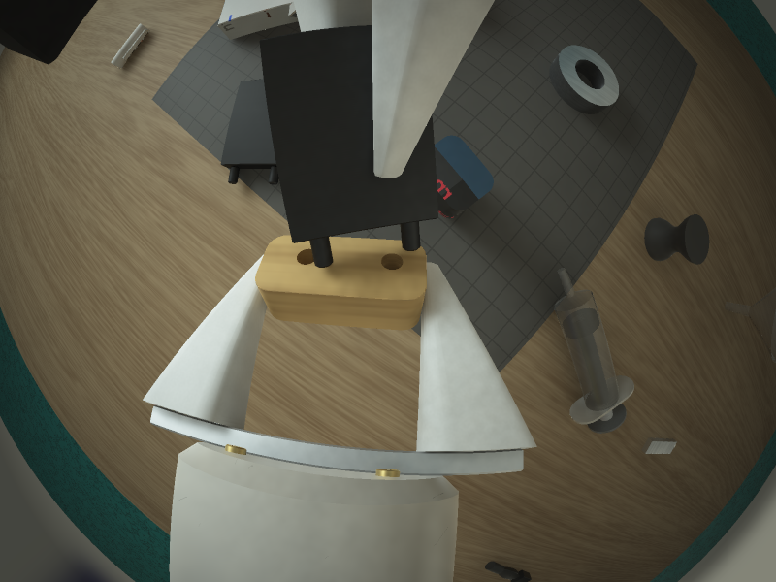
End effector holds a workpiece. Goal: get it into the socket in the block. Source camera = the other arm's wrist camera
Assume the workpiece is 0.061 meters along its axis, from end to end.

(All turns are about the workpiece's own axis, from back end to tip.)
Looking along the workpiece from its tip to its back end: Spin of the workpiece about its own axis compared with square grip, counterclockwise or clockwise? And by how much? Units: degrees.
24° counterclockwise

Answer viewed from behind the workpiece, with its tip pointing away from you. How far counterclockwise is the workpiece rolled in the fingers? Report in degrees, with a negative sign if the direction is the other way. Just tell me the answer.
-24
